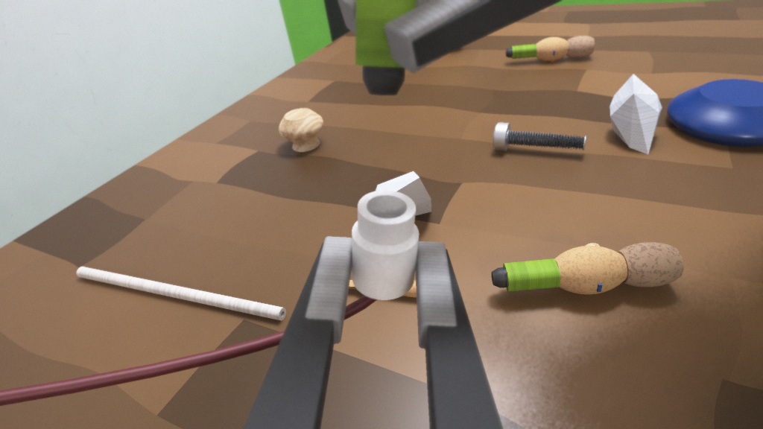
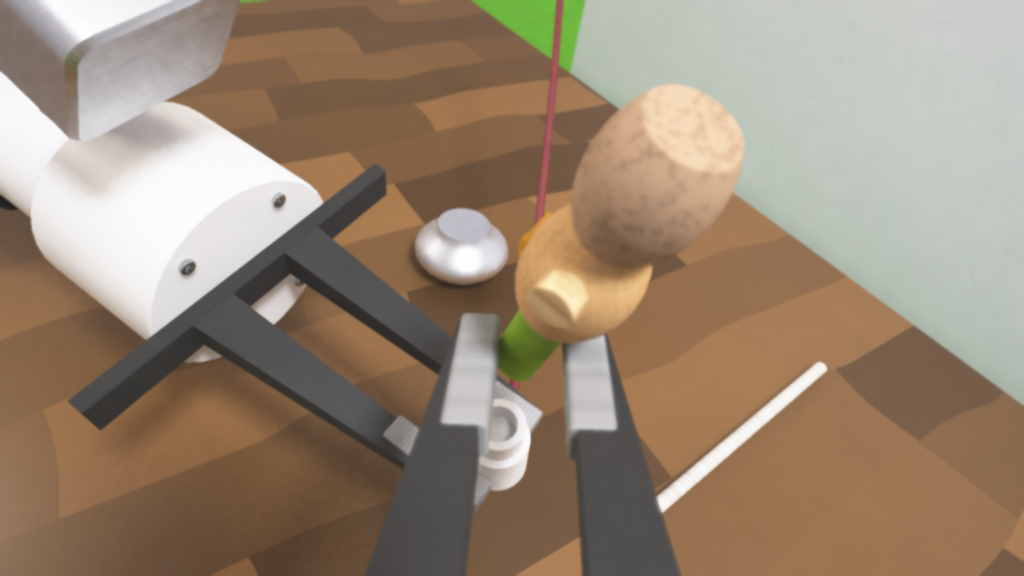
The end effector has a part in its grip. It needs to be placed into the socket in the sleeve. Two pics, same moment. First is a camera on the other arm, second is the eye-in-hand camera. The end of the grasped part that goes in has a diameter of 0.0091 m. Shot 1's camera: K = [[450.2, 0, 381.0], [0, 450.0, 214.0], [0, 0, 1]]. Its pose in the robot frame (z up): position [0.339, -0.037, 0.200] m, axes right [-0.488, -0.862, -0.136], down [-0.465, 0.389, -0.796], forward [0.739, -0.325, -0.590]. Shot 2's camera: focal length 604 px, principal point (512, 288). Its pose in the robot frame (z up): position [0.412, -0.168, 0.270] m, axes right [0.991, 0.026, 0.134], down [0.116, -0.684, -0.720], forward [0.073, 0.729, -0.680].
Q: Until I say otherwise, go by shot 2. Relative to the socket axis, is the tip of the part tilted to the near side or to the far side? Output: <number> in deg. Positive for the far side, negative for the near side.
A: 8
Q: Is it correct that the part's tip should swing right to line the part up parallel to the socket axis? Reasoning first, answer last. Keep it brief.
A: Tip at (512, 363)
50 mm back along its center line: (599, 249)
If it were straight, that would be at (525, 205)
The difference has a component of 75.5 px right
At about 6.18 px/mm, that's 75.5 / 6.18 = 12.2 mm
Its rear end leans asin(12.2 / 50) = 14° that way, so its tip points left
=> yes
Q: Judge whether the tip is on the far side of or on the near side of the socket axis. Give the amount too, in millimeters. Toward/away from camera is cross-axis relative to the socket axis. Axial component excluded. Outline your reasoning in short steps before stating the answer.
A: Shot 2: tip at (512, 363), socket at (498, 423)
Shot 1: tip at (382, 93), socket at (386, 206)
Let g be the gap along the axis, d the offset away from shot 2's camera, and s the offset to the right in shot 2
s ≈ 2.2 mm
In shot 2 it looks 13.6 mm out along the axis: 0.43 g + 0.9 d - 0.01 s = 13.6
In shot 1 it looks 24.5 mm out along the axis: 0.81 g - 0.3 d + 0.5 s = 24.5
Solving: g = 29.3 mm, d = 1.1 mm
=> 1.1 mm to the far side
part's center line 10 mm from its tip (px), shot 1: (384, 45)
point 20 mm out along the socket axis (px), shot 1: (390, 135)
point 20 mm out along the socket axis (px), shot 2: (501, 386)
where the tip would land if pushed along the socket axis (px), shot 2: (507, 420)
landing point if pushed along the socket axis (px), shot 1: (378, 203)
